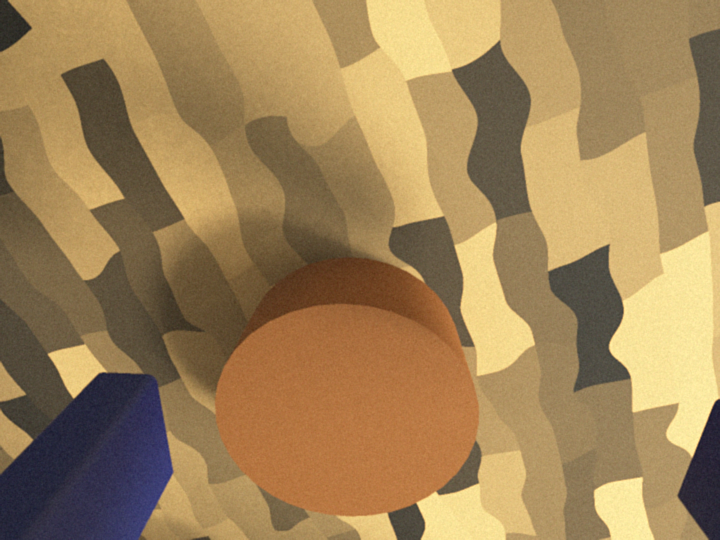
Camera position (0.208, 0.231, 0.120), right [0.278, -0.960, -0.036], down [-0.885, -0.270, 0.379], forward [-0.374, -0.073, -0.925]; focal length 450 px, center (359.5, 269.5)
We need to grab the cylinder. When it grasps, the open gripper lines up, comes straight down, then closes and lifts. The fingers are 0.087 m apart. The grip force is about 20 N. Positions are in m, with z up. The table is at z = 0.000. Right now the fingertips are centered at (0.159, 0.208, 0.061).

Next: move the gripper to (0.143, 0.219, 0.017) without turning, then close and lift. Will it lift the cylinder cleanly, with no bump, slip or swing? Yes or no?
Yes
